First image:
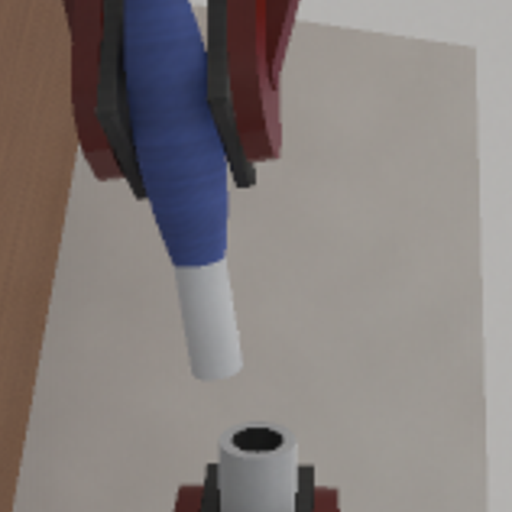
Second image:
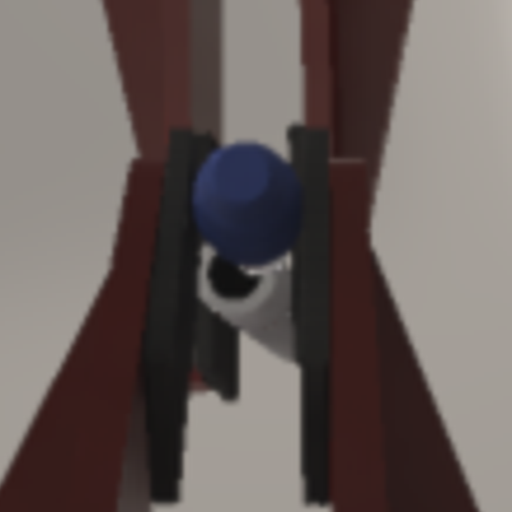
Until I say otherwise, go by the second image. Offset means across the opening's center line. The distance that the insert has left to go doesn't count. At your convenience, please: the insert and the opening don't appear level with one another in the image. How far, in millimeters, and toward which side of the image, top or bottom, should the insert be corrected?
Toward the bottom, 0.8 mm
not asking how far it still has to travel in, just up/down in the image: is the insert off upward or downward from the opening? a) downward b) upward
b
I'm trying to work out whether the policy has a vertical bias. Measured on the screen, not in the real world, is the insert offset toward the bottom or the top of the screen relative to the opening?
Top
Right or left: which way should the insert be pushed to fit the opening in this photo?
It should be pushed to the left.
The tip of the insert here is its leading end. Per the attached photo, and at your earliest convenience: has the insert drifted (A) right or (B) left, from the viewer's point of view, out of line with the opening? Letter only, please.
A
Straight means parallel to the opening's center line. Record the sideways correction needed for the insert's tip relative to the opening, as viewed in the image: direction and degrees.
Right, 9°
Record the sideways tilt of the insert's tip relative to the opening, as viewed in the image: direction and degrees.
Left, 9°
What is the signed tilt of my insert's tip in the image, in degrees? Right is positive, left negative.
-9°
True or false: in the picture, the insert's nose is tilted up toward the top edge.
True
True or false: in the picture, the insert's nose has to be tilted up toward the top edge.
False
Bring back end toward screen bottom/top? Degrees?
Toward screen top, 4°
